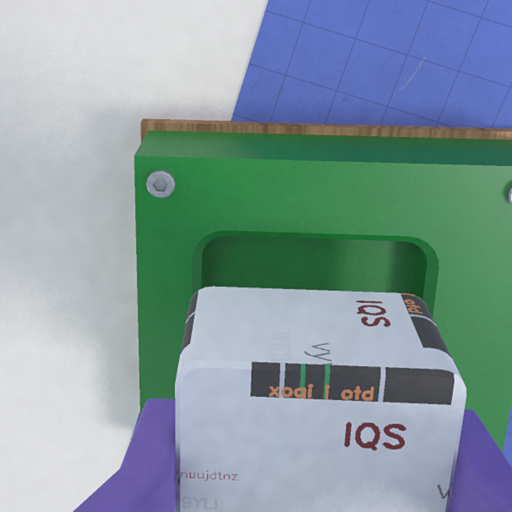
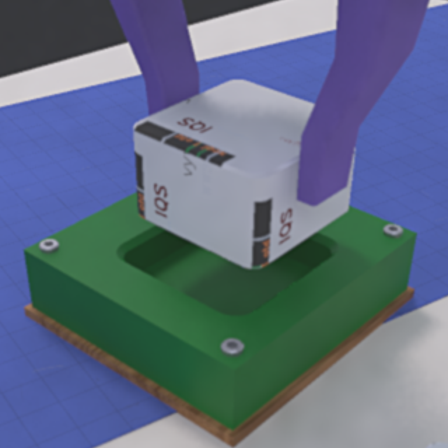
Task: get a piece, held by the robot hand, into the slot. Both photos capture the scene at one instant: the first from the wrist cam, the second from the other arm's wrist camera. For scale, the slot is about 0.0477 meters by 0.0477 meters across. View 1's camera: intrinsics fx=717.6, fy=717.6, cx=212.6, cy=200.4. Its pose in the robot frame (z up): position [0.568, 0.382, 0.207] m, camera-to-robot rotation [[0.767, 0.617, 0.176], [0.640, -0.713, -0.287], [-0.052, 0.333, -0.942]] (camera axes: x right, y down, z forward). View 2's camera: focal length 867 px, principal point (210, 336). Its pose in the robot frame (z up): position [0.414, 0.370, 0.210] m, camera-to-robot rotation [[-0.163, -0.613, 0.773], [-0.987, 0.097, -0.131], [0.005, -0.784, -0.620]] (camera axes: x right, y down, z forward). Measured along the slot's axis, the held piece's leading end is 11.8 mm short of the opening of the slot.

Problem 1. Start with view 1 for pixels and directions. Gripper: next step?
Shift the piece 3 mm right and 4 mm closer to the camera. Then guide it straight in.
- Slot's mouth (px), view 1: (309, 342)
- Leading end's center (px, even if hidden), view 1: (302, 390)
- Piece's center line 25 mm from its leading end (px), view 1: (311, 474)
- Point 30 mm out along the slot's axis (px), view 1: (321, 429)
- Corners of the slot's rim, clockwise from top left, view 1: (201, 238), (432, 245), (407, 438), (199, 429)
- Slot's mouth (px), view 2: (228, 248)
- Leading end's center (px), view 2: (243, 211)
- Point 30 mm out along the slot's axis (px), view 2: (230, 158)
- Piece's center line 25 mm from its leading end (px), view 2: (246, 132)
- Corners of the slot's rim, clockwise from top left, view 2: (115, 252), (220, 193), (339, 245), (237, 316)
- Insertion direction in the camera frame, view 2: [-0.01, 0.78, 0.62]
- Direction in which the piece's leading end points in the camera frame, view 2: [-0.01, 0.78, 0.62]
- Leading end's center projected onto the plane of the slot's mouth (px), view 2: (242, 245)
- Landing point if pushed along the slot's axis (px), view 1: (298, 359)
